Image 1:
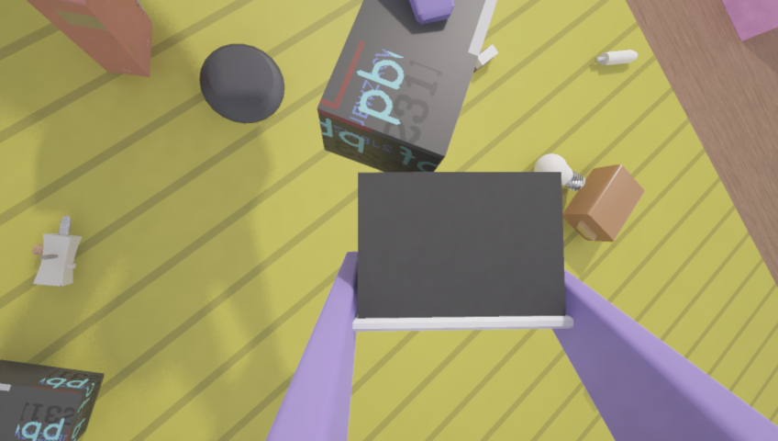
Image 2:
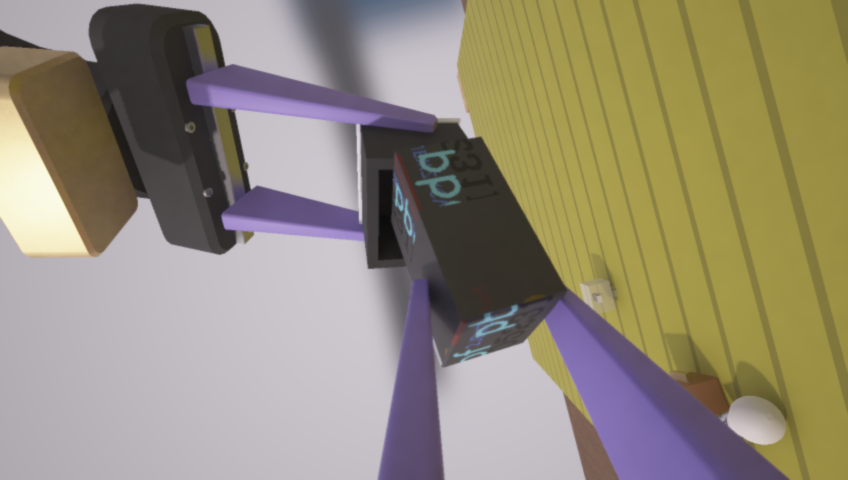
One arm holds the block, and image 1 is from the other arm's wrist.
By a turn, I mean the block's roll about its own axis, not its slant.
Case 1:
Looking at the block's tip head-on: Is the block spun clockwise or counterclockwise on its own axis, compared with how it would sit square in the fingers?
Counterclockwise
